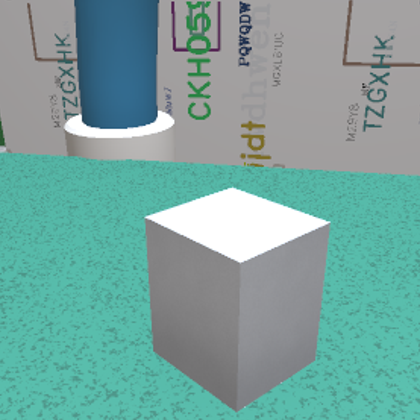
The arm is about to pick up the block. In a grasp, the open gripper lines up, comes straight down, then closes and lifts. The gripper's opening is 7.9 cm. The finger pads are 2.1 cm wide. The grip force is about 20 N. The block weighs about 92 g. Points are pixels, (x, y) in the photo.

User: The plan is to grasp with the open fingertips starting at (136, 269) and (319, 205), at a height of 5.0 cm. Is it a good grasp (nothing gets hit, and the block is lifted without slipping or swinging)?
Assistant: Yes.
